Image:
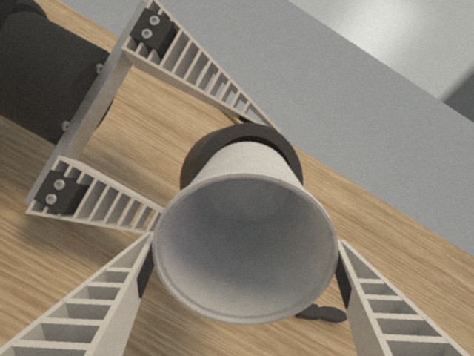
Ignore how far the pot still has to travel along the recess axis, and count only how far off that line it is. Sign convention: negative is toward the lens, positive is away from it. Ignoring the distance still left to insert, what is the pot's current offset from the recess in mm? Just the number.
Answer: -8.7

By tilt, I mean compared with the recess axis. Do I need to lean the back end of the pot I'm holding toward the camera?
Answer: No.

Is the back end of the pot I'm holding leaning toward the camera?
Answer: Yes.

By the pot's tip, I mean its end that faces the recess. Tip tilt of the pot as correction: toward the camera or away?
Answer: As correction, the tip should be tilted 23° toward the camera.

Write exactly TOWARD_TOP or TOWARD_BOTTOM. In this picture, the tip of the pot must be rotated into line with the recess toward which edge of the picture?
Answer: TOWARD_BOTTOM

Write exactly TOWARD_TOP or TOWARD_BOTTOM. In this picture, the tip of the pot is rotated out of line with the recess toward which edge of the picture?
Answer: TOWARD_TOP

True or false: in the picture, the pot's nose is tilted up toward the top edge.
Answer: True
